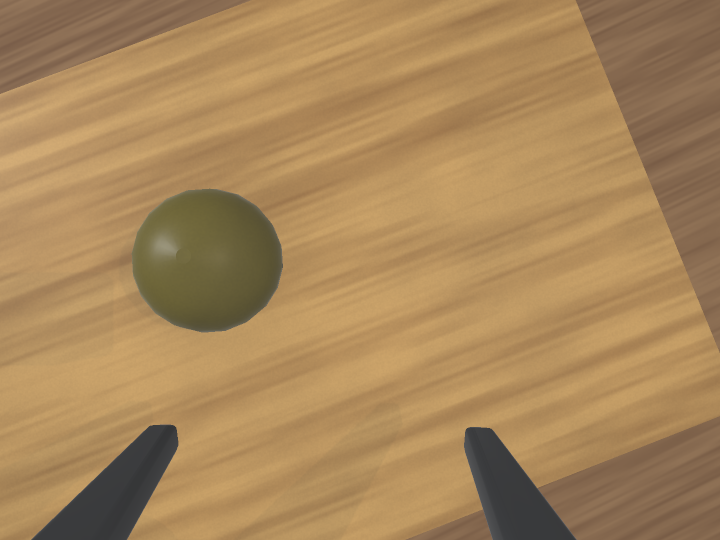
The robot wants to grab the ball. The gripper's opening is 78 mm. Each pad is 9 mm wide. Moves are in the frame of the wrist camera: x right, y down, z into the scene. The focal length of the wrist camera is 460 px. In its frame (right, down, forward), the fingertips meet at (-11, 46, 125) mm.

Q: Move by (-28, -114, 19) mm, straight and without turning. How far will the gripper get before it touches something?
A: About 36 mm
